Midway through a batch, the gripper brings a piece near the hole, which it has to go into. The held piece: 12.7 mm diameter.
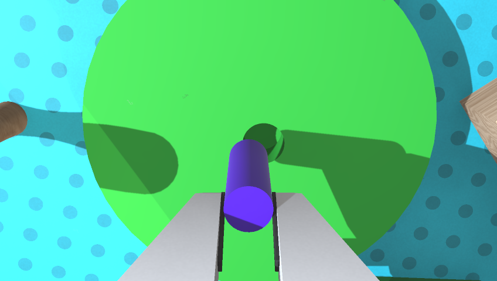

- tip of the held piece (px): (248, 157)
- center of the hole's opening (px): (263, 143)
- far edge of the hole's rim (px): (264, 163)
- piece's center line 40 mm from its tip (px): (248, 204)
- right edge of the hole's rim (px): (284, 142)
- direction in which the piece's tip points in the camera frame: [0.00, -0.28, 0.96]
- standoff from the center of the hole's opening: 18.0 mm
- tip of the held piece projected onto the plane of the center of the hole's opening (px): (248, 142)
